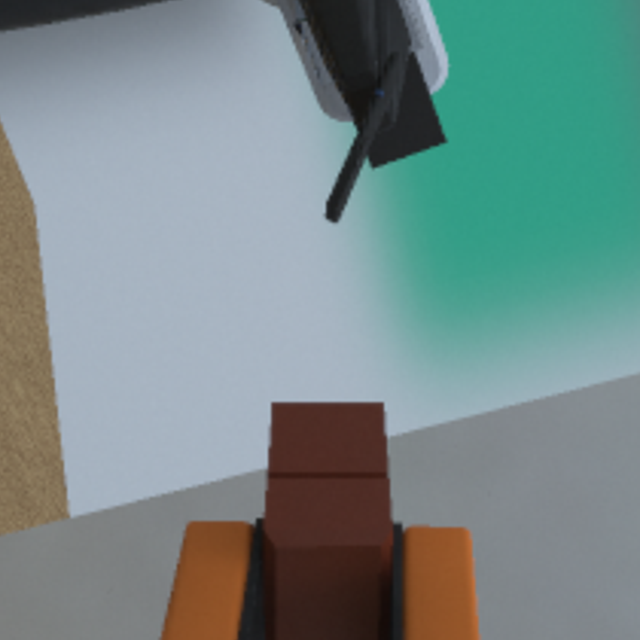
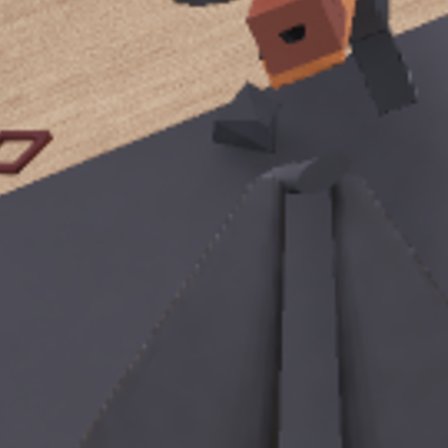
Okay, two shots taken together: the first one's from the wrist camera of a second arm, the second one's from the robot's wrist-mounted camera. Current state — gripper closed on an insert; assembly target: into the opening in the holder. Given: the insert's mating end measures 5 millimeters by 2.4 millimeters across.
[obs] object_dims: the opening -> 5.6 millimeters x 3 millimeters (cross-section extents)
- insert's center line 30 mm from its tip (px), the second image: (309, 175)
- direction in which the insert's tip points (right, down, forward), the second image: [-0.27, 0.16, 0.95]

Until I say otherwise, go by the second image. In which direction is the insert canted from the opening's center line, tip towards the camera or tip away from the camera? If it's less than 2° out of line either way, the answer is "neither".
away

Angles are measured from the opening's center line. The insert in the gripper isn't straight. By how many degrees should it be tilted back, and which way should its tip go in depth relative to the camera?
31.2°, tip toward the camera
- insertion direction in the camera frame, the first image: [0.04, 0.43, -0.90]
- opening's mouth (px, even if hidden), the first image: (327, 458)

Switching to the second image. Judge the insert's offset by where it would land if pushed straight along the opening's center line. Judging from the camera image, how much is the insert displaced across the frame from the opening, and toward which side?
1 mm toward the right
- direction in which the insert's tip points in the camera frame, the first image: [-0.29, 0.75, -0.59]

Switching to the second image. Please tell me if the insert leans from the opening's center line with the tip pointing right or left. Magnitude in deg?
left, 9.3°

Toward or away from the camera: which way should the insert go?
Away from the camera
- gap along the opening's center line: 69 mm
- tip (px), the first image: (330, 215)
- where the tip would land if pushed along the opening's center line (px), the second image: (301, 29)
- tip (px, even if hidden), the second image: (264, 183)
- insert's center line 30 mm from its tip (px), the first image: (383, 92)

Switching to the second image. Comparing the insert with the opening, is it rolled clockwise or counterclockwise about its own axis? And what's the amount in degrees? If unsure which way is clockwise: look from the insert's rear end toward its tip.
counterclockwise, 5.5°
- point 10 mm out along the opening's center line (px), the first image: (327, 414)
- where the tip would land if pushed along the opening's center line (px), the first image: (331, 445)
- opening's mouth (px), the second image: (293, 34)

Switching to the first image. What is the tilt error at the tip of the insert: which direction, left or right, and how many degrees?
Left, 18.7°

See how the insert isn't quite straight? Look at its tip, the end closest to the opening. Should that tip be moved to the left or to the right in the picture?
Right
